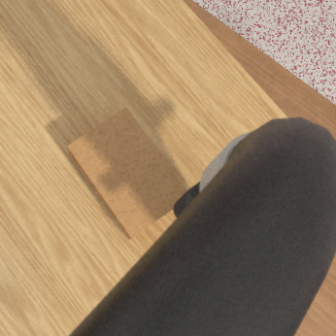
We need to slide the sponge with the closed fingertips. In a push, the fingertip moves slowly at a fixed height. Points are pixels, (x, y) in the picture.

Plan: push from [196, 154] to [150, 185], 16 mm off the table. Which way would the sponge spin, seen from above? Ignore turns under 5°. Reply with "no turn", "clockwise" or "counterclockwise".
clockwise
